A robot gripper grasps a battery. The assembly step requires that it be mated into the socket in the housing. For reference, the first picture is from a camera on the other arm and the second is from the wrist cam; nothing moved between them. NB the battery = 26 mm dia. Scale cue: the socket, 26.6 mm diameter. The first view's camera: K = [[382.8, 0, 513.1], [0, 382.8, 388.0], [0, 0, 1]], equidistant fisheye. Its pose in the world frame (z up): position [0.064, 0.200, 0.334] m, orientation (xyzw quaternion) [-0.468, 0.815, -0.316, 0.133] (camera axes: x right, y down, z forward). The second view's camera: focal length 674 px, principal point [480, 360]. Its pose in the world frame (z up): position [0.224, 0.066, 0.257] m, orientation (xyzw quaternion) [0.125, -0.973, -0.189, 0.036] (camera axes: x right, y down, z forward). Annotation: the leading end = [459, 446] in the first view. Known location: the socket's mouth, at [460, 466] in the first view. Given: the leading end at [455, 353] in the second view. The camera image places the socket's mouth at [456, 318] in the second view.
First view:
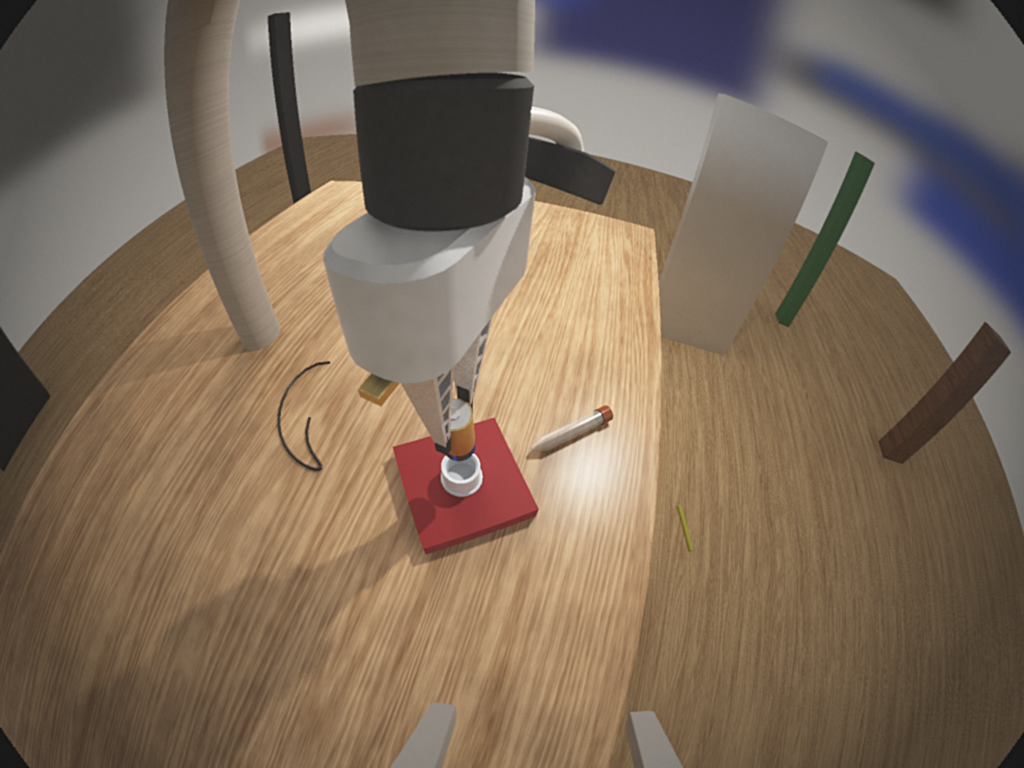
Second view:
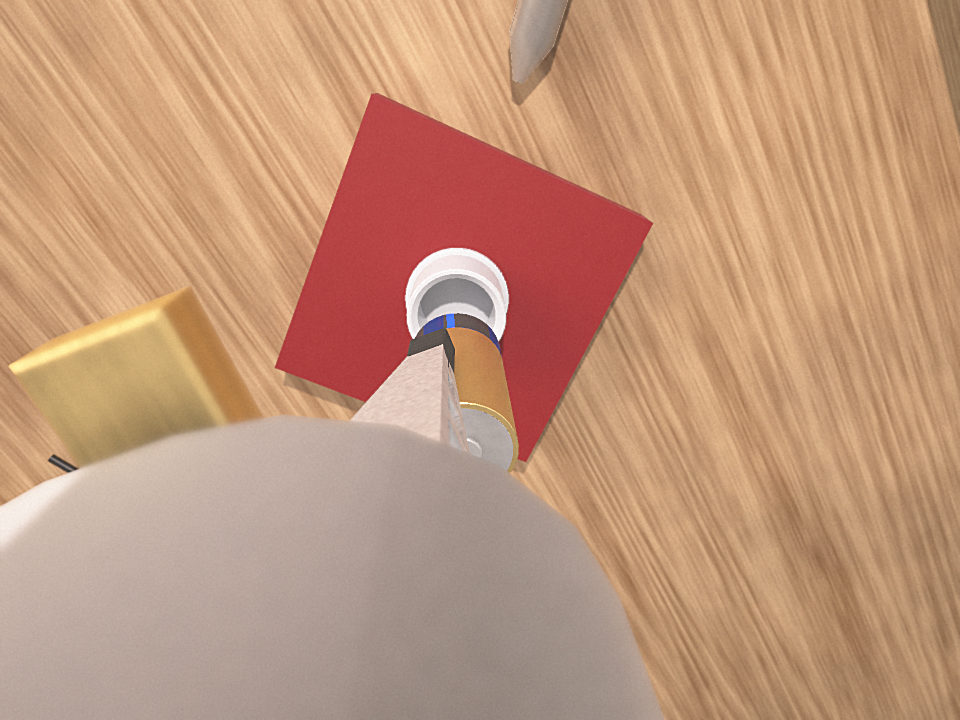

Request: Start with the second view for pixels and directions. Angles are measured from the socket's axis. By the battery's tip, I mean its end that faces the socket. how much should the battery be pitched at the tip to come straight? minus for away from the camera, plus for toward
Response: -5°
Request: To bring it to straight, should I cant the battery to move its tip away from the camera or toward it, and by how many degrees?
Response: Tip away from the camera, 5°
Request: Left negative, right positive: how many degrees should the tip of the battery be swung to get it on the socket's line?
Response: 2°
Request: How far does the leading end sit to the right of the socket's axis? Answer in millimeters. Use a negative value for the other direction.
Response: 0
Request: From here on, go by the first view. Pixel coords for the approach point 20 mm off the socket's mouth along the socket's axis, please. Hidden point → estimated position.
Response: [459, 454]
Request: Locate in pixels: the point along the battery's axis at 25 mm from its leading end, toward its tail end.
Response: [456, 431]
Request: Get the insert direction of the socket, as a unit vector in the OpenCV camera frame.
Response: [-0.08, 0.64, 0.76]
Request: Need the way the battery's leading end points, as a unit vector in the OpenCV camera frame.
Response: [-0.04, 0.57, 0.82]
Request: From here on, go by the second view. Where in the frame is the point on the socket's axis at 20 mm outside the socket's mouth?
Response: [455, 338]
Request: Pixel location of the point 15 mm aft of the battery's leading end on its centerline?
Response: [457, 378]
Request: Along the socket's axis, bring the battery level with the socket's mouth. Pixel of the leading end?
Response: [456, 317]
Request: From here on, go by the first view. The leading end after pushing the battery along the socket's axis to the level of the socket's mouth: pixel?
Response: [460, 466]
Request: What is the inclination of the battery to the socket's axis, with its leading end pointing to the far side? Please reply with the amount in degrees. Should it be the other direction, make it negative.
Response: +5
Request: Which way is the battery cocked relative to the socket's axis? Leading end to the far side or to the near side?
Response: far side
